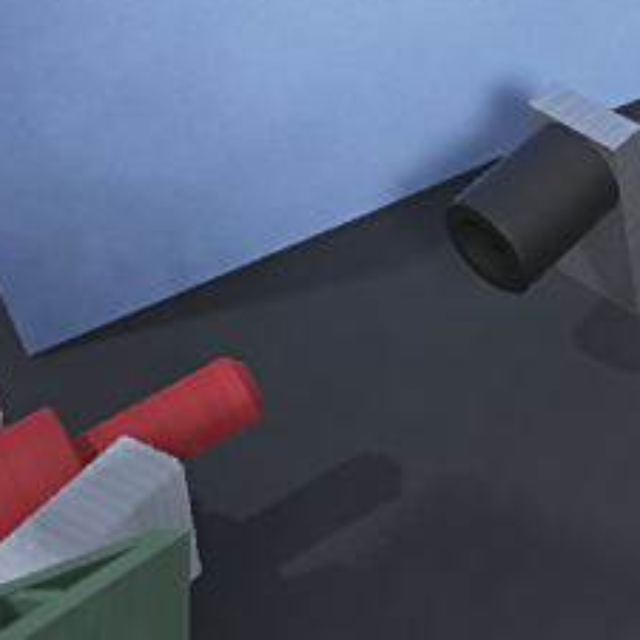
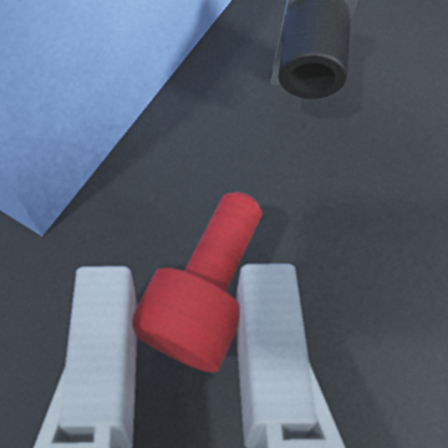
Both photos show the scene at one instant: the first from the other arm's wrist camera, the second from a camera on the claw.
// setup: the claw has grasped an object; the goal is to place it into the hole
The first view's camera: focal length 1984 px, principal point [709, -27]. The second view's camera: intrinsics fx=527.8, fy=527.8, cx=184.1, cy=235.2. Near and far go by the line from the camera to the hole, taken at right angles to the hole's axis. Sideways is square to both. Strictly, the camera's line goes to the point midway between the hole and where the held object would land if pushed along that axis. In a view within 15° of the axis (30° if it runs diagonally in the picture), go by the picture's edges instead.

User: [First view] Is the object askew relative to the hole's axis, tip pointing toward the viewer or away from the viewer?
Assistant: toward
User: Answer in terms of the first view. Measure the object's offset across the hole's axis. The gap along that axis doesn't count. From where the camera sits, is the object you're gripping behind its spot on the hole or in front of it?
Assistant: Behind
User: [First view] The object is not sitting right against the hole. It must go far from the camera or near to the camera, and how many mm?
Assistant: Near to the camera, by 10.0 mm.
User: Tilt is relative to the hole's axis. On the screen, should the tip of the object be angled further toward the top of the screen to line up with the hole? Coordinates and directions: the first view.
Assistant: Yes
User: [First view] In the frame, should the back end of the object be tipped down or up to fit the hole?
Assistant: down
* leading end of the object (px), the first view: [250, 383]
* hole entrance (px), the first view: [485, 249]
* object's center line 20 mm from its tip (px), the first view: [112, 459]
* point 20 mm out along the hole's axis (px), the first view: [383, 339]
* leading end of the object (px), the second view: [244, 200]
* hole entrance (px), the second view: [312, 78]
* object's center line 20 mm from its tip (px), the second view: [207, 276]
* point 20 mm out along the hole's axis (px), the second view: [305, 147]
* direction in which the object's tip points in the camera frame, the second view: [0.44, -0.83, 0.34]
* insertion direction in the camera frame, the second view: [0.17, -0.91, 0.39]
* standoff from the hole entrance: 34.3 mm
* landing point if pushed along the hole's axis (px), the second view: [261, 81]
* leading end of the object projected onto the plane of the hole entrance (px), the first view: [429, 230]
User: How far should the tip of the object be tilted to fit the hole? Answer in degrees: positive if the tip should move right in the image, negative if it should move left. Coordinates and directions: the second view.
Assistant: -16.1°
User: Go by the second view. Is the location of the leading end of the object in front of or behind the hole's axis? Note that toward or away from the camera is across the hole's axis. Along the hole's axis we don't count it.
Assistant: behind
